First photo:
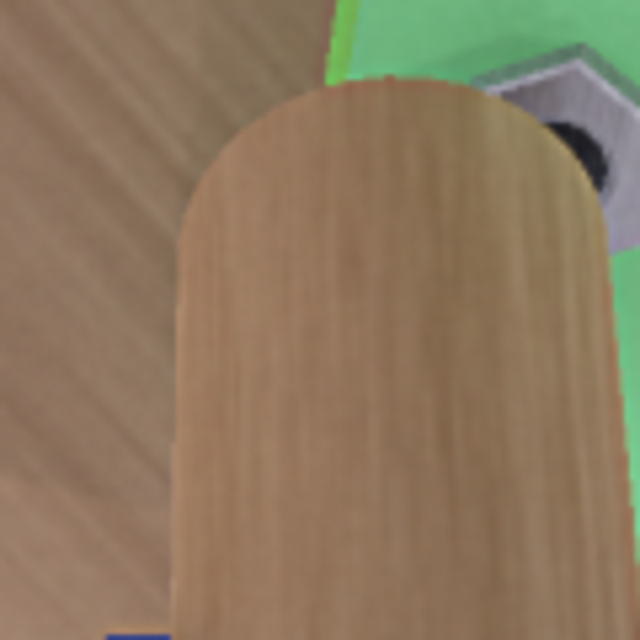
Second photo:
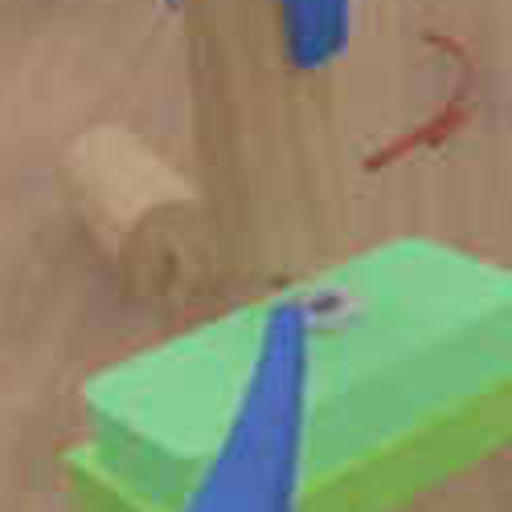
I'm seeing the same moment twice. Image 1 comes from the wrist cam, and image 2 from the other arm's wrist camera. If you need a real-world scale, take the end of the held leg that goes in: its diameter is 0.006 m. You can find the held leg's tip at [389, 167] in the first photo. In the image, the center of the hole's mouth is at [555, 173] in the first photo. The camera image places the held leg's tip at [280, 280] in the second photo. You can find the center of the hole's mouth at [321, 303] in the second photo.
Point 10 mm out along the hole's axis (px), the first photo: [539, 238]
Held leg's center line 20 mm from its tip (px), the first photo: [395, 338]
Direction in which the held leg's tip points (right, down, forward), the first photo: [0.02, -0.68, 0.74]
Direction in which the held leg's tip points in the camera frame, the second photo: [0.01, 0.75, 0.66]
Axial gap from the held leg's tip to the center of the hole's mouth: 2 mm
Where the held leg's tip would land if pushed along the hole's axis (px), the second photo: [282, 288]
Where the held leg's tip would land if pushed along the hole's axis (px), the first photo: [393, 156]
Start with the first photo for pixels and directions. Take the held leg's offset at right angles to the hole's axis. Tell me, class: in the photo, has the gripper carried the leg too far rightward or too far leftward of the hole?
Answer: It has carried it too far leftward.
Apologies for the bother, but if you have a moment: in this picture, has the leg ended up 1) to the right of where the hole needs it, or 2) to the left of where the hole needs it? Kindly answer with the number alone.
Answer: 2
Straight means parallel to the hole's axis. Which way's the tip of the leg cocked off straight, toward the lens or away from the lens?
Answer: Toward
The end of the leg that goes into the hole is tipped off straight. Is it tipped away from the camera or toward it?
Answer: toward
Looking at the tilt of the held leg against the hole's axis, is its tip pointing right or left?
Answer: Left
